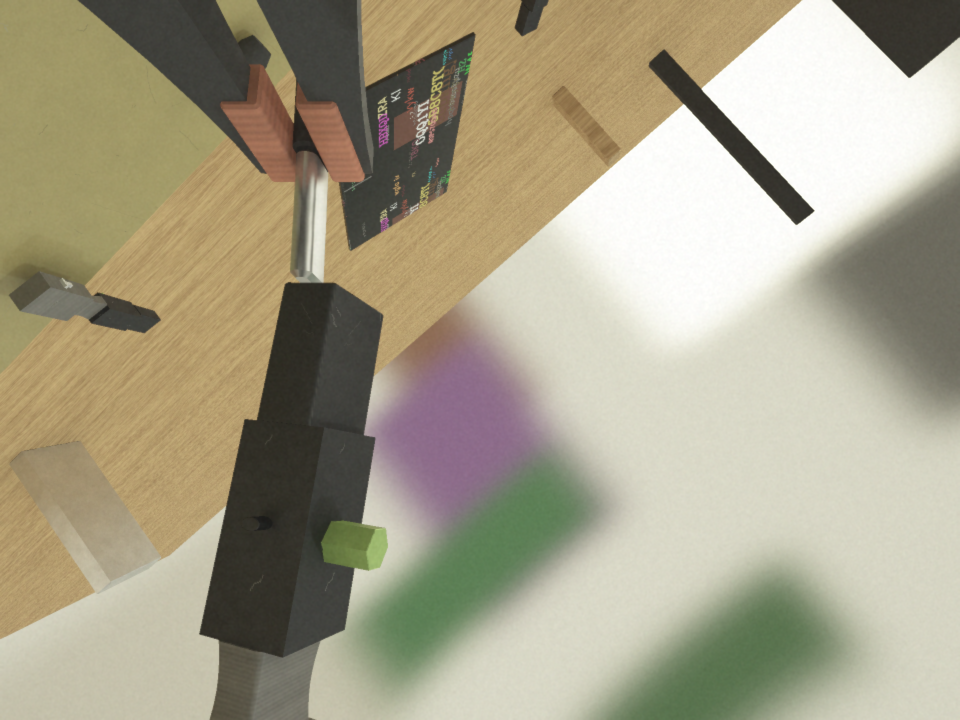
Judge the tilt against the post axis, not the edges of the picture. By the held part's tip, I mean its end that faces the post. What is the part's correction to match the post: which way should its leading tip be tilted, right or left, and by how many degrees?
Left, 7.5 degrees

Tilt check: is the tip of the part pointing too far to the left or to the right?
right

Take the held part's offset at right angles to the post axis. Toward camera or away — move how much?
18.7 mm away from the camera.

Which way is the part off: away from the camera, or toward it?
toward

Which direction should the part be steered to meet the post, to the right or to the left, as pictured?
It should be steered to the left.
